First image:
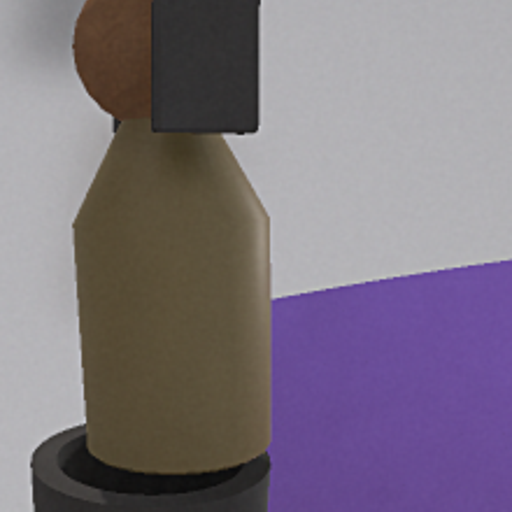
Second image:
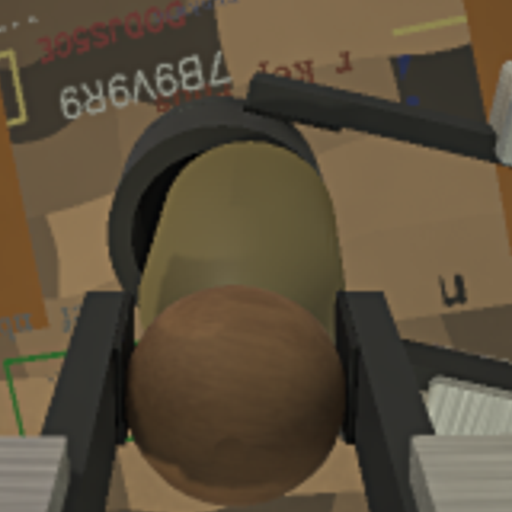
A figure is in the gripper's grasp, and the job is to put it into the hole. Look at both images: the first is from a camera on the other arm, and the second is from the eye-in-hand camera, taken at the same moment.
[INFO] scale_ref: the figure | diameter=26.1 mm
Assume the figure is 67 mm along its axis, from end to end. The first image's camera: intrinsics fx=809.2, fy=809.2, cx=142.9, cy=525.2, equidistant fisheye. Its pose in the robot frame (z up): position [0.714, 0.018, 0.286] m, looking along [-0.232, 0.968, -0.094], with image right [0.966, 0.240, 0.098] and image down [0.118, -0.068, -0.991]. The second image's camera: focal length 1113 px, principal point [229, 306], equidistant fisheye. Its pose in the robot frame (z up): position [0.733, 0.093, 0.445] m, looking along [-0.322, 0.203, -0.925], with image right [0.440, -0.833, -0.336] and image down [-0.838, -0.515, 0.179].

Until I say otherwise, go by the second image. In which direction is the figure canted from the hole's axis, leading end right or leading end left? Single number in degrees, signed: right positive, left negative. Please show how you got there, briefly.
Leading end at [249, 224]
50 mm back along its center line: [237, 373]
If it were straight, that would be at [259, 358]
The difference has a component of 22.3 px left
At about 9.18 px/mm, that's 22.3 / 9.18 = 2.4 mm
Its rear end leans asin(2.4 / 50) = 3° that way, so its leading end points right
Answer: 3

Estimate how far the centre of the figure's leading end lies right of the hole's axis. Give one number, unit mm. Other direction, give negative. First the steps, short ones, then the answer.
Leading end at [249, 224], hole at [221, 237]
Gap along the axis ≈ 3.4 mm
Pushed straight in, it lands at [248, 217]
Its miss has a component of 27.9 px right
Scale that way ≈ 6.49 px/mm
Offset = 27.9 / 6.49 = 4.3 mm
Answer: 4.3

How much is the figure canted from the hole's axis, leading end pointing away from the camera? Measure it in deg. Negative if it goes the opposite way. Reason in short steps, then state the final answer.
Leading end at [249, 224]
50 mm back along its center line: [237, 373]
If it were straight, that would be at [259, 358]
The difference has a component of 14.9 px away from the camera
At about 8.37 px/mm, that's 14.9 / 8.37 = 1.8 mm
Its rear end leans asin(1.8 / 50) = 2° that way, so its leading end points toward the camera
Answer: -2

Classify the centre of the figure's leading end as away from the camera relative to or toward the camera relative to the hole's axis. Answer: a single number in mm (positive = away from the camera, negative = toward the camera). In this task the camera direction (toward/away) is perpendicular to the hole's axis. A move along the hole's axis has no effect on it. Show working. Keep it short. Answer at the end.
The second image: leading end at [249, 224], hole at [221, 237]
The first image: leading end at [179, 442], hole at [150, 455]
Let g be the gap along the axis, d the offset away from the second image's camera, and s the offset to the right in the second image
s ≈ 4.3 mm
In the second image it looks -2.1 mm out along the axis: 0.3 g + 0.95 d - 0.04 s = -2.1
In the first image it looks 1.9 mm out along the axis: 0.93 g - 0.09 d - 0.36 s = 1.9
Solving: g = 3.4 mm, d = -3.1 mm
Answer: -3.1
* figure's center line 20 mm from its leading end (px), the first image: [174, 303]
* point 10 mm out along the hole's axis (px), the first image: [151, 391]
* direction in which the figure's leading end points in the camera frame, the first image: [0.05, 0.91, 0.42]
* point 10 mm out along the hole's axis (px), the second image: [221, 258]
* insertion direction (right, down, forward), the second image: [0.00, -0.36, 0.93]
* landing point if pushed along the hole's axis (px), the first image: [178, 464]
